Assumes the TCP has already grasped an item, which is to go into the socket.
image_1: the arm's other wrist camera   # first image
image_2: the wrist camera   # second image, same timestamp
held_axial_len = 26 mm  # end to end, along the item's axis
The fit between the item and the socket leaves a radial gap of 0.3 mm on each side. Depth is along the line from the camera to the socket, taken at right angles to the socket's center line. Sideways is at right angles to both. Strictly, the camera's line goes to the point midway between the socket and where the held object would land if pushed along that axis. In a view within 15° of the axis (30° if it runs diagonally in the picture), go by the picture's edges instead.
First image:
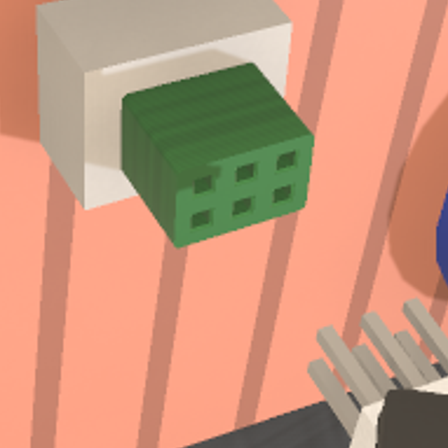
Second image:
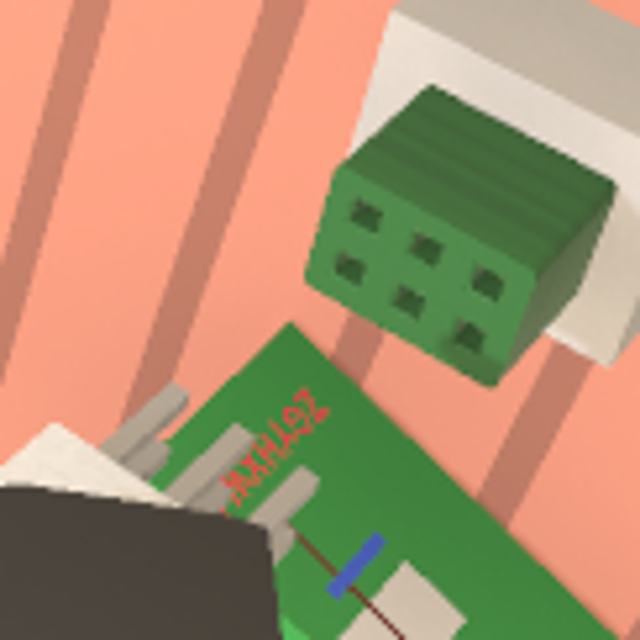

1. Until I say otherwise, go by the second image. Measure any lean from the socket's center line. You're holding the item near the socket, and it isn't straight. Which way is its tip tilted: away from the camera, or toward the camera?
away
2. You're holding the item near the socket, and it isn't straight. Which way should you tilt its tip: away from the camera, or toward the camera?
toward
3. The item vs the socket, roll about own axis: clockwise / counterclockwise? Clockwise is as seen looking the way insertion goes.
Clockwise
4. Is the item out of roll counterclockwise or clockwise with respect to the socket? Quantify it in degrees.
Clockwise, 3°
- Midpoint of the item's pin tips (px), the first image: (362, 334)
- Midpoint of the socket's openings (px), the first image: (244, 191)
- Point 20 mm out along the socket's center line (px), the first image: (335, 311)
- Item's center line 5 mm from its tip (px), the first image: (387, 369)
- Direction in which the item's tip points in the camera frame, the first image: [-0.53, -0.68, 0.51]
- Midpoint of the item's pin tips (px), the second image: (231, 464)
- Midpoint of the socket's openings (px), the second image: (415, 278)
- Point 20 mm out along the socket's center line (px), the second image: (274, 421)
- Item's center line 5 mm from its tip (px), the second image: (191, 503)
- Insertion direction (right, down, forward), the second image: [0.57, -0.46, 0.68]
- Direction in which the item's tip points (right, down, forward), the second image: [0.55, -0.41, 0.72]
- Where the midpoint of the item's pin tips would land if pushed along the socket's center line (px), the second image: (408, 285)
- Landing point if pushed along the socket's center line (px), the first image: (248, 184)
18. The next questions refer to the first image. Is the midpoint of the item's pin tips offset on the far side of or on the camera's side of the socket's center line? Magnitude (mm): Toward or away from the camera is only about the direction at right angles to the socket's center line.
Camera's side, 0.6 mm
